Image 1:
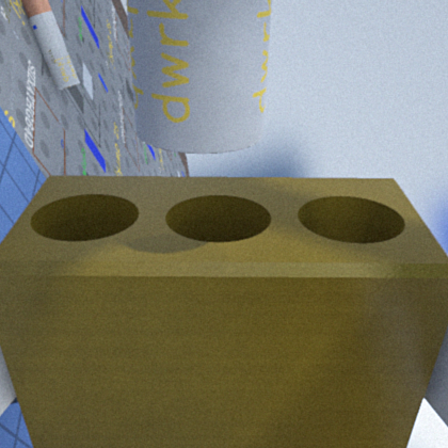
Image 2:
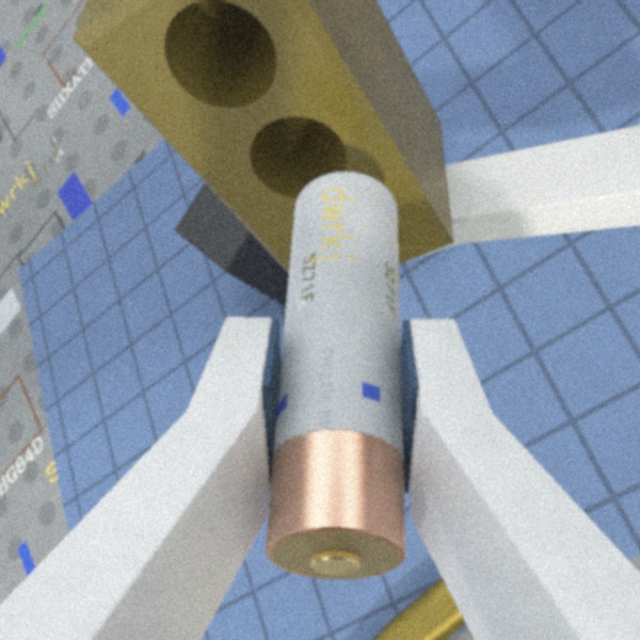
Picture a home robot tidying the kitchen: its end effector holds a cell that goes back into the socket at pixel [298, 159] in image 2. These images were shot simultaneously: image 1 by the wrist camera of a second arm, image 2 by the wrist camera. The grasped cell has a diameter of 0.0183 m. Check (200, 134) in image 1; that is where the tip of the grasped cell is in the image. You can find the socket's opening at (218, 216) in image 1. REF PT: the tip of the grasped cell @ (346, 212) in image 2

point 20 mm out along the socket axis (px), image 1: (218, 100)
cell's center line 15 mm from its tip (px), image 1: (199, 16)
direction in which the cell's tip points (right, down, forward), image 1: [-0.03, 0.82, 0.58]
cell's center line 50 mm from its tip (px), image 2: (338, 456)
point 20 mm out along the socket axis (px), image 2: (294, 232)
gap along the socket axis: 17.6 mm
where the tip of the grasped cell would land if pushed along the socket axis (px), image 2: (346, 149)
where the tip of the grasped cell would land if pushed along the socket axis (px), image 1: (202, 241)
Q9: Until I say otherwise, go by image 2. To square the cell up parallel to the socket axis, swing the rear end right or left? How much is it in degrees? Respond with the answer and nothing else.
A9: right, 1.2°
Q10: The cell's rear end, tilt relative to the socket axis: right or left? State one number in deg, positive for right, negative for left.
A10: -1.2
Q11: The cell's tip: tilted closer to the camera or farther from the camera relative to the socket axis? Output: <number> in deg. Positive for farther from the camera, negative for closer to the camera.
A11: 0.3
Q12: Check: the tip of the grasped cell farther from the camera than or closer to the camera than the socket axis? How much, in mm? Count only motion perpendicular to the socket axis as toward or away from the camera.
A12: closer, 2.9 mm
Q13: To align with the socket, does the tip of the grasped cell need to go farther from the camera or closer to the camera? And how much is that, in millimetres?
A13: farther, 2.9 mm
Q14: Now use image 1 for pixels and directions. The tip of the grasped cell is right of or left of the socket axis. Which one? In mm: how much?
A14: left, 2.8 mm
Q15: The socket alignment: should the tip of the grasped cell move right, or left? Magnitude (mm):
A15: right, 2.8 mm
